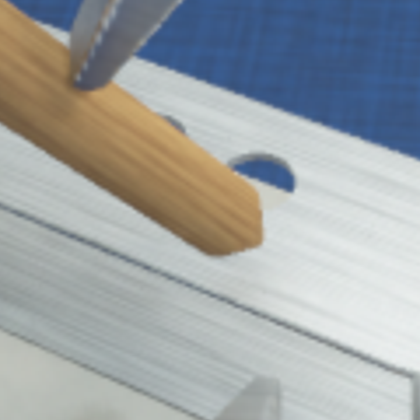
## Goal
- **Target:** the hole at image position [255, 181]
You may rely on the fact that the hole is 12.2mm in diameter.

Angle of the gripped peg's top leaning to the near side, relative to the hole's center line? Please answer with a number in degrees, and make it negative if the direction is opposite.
7
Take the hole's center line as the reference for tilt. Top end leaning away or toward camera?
toward
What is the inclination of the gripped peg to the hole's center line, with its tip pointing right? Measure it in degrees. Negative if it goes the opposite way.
32
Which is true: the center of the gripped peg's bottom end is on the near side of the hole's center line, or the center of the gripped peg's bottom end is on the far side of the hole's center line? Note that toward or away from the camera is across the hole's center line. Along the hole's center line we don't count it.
Near side
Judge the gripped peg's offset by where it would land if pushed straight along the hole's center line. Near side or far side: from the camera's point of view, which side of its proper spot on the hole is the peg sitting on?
Near side
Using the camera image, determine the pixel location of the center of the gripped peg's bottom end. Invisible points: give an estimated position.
(256, 239)
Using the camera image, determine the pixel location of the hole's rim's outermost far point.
(251, 152)
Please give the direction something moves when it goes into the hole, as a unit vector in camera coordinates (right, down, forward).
[0.01, 0.56, 0.83]
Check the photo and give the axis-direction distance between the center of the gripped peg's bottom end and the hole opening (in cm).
0.29
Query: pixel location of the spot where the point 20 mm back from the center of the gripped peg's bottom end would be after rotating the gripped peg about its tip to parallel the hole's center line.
(243, 136)
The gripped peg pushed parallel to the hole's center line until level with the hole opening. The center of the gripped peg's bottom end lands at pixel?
(258, 252)
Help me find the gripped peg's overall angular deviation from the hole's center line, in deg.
33
